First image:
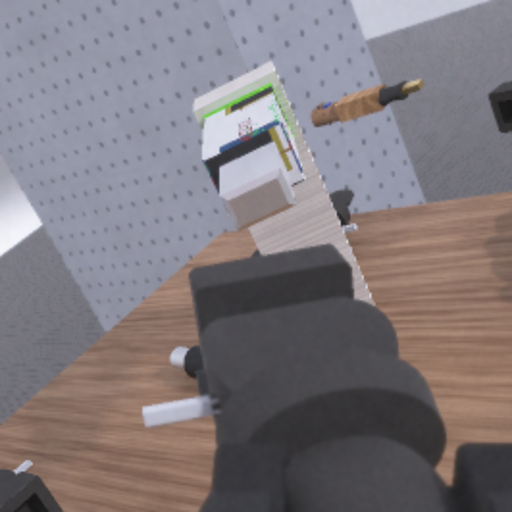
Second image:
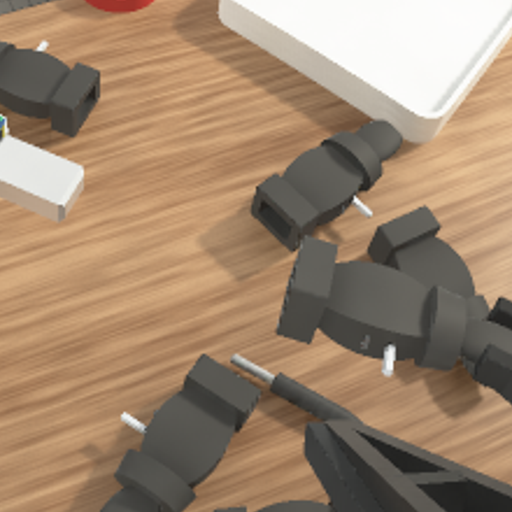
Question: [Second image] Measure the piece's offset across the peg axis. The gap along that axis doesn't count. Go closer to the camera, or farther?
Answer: Farther.

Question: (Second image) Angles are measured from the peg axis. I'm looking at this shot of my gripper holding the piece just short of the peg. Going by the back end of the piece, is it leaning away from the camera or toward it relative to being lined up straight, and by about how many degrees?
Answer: Away from the camera, 4.2°

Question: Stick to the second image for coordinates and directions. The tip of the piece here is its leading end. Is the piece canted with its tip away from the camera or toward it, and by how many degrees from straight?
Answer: Tip toward the camera, 4.2°

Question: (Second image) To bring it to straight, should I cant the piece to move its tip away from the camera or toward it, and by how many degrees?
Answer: Tip away from the camera, 4.2°

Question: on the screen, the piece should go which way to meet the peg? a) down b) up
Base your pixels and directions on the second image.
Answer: a

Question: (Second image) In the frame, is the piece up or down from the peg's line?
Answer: It's up from the line in the frame.

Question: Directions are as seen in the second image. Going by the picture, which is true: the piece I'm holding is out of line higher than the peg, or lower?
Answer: higher

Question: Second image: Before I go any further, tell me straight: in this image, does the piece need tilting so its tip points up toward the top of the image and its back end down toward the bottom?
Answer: Yes
